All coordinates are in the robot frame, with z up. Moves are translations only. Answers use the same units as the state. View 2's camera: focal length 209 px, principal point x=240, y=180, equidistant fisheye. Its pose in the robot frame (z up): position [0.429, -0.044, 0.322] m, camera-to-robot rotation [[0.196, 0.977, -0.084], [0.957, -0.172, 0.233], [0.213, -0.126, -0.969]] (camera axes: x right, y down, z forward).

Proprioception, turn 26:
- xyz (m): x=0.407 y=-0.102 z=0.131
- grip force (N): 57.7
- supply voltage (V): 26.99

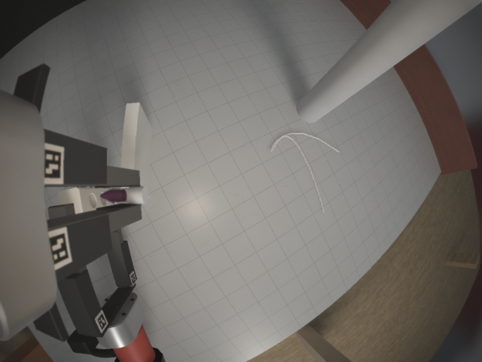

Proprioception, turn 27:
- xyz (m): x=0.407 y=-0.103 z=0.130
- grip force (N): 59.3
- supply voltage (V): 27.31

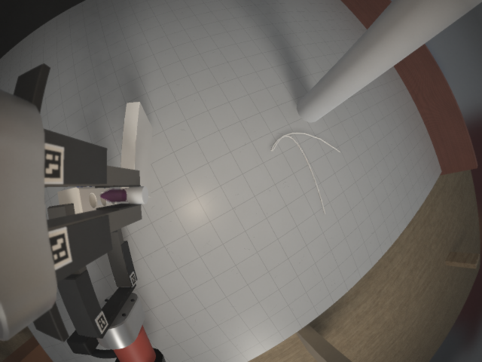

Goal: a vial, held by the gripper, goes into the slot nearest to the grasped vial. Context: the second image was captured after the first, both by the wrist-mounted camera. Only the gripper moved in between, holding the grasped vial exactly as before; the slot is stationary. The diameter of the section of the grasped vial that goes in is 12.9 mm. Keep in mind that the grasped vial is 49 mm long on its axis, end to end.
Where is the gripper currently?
x=0.407 y=-0.103 z=0.130
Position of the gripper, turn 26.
x=0.407 y=-0.102 z=0.131
